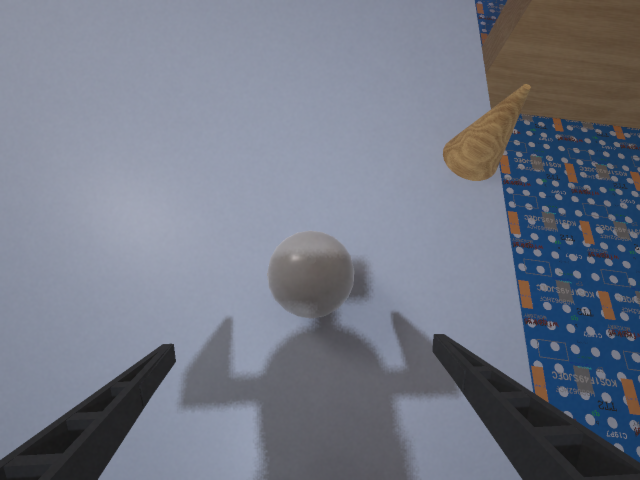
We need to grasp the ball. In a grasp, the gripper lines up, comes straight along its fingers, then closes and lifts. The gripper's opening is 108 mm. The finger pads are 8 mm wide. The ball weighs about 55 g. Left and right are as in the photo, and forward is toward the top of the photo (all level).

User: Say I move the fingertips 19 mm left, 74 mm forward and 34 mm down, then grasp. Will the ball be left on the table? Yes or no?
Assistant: Yes

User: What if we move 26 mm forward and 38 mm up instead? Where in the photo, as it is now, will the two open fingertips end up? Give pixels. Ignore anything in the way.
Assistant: (141, 263) and (465, 256)
